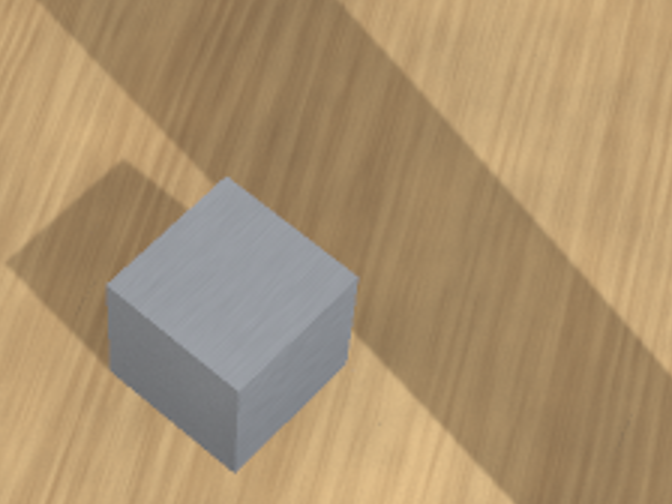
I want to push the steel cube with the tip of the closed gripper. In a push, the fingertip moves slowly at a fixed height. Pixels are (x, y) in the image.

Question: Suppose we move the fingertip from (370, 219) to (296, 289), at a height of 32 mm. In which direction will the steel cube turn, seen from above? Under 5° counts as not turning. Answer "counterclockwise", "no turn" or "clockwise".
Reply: clockwise
